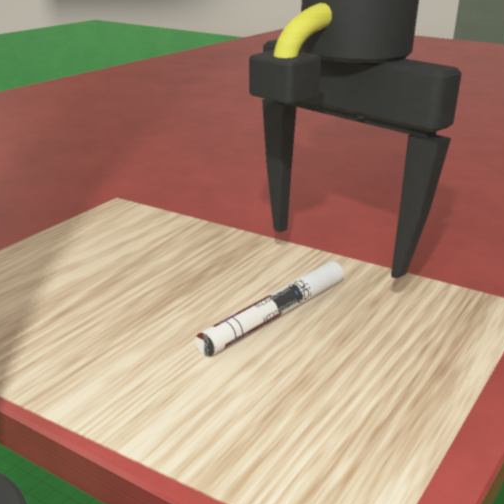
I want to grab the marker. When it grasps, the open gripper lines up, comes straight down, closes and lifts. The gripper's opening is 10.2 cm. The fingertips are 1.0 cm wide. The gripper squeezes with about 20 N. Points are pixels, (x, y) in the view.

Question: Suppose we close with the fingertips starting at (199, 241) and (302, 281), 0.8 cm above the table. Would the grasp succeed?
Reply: No.
